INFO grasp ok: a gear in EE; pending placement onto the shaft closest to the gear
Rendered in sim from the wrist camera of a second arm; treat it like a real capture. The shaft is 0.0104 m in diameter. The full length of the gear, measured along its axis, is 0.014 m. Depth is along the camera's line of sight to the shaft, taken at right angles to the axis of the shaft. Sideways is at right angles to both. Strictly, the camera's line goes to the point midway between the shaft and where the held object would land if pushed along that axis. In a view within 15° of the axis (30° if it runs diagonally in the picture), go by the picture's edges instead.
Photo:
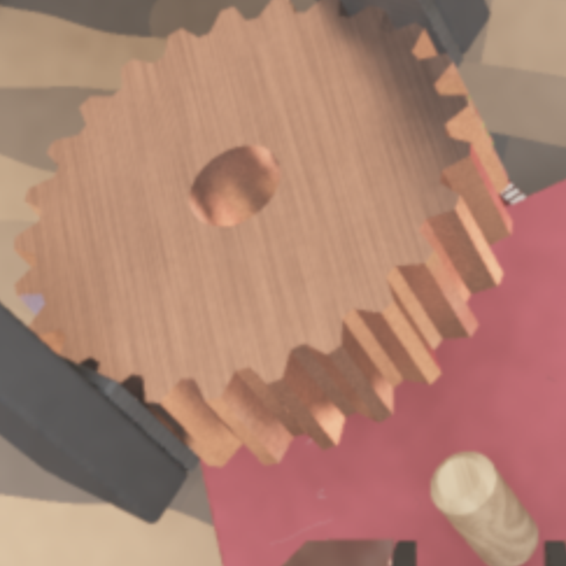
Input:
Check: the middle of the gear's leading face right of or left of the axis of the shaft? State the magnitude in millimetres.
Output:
right, 0.2 mm
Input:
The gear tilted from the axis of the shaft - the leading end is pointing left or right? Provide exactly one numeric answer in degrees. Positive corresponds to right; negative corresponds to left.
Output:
-1
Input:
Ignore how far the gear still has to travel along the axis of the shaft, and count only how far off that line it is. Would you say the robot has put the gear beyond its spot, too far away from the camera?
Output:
No
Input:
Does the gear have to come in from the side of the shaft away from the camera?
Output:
No
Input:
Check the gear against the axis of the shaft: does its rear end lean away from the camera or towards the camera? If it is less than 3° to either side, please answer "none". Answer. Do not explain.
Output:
none
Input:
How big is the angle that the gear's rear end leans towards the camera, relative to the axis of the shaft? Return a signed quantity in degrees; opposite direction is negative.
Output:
-1
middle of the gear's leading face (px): [288, 259]
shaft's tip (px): [459, 477]
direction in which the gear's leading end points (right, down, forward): [0.30, 0.47, 0.83]
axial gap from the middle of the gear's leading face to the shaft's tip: 60.4 mm
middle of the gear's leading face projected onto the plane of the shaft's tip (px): [462, 480]
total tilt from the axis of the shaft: 2°
